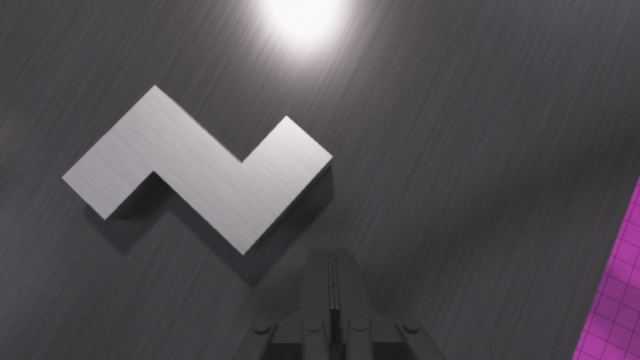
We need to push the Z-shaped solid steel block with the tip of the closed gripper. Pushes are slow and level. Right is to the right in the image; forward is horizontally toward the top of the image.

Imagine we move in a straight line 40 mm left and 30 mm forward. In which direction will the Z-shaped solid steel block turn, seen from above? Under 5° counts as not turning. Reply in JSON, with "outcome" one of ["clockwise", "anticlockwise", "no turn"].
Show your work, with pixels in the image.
The push goes from (331, 270) to (240, 200).
In the image, it goes mostly left.
The center of mass is at (204, 170).
The push's line passes through the center of mass.
Pushing left, through the center of mass, slides it with almost no turn.
Answer: {"outcome": "no turn"}

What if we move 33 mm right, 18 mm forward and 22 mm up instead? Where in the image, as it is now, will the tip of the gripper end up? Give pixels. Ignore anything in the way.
(421, 231)

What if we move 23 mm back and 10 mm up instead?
(332, 336)
